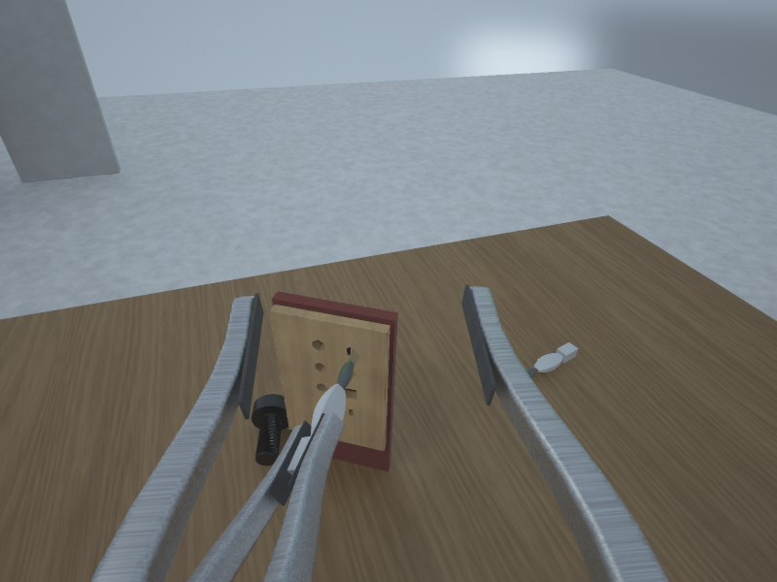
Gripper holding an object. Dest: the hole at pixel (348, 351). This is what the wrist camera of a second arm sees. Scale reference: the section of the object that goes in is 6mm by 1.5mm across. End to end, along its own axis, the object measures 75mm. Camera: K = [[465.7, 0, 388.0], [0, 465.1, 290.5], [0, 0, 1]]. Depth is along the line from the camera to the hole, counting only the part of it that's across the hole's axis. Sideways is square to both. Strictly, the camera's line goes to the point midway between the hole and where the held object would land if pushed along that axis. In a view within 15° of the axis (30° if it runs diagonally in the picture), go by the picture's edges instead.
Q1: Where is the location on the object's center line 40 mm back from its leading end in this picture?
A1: (330, 411)
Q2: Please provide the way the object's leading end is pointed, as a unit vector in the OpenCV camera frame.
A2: [0.25, -0.62, 0.75]
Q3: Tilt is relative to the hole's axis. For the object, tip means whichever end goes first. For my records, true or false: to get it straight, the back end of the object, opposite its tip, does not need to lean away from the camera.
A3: True
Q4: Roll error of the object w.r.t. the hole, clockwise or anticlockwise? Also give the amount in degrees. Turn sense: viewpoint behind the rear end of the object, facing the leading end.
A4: Can't tell exactly from this view: somewhere between 11 degrees anticlockwise and 43 degrees anticlockwise. I'd look again from closer, or from another side.
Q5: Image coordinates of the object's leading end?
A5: (355, 352)
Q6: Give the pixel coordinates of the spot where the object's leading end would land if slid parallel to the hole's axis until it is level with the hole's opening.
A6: (357, 346)
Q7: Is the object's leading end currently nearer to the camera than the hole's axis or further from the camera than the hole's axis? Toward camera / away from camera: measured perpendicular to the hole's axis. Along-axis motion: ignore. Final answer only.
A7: Nearer
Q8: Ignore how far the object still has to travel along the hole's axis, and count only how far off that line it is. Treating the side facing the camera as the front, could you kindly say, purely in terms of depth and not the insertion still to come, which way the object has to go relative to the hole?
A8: Toward the back
